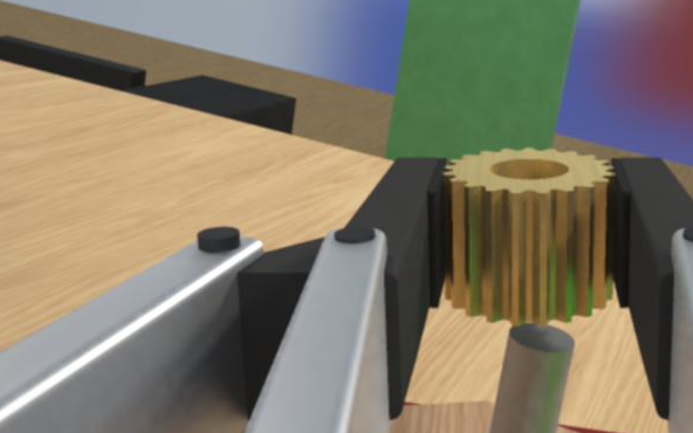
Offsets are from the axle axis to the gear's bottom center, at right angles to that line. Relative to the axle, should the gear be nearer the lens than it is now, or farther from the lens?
Nearer
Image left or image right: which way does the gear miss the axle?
Image left
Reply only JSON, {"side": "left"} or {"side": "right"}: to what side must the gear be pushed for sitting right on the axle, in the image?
{"side": "right"}
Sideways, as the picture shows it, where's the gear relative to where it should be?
Too far left
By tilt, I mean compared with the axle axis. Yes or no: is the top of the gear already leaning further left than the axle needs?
yes
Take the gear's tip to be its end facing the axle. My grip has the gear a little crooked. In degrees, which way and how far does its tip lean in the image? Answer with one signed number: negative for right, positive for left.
-10°
